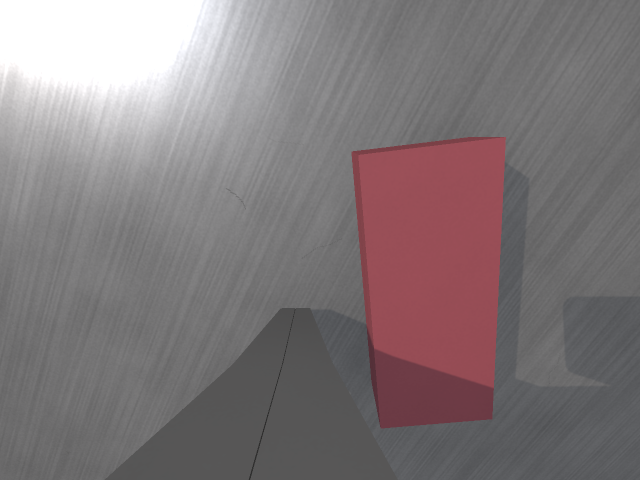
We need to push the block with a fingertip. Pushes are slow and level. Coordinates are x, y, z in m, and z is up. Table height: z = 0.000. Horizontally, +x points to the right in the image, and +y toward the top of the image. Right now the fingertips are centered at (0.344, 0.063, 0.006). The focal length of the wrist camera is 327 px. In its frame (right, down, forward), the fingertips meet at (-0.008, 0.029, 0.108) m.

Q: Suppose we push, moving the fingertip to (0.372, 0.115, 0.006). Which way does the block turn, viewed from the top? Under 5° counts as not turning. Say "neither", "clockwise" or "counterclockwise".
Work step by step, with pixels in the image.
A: The push goes from (296, 327) to (393, 169).
In the image, it goes mostly up.
The center of mass is at (423, 287). Projected to the push's height, it's at (419, 282).
The push's line passes left of the center of mass.
Pushing up, left of the center of mass, turns it clockwise.
Answer: clockwise
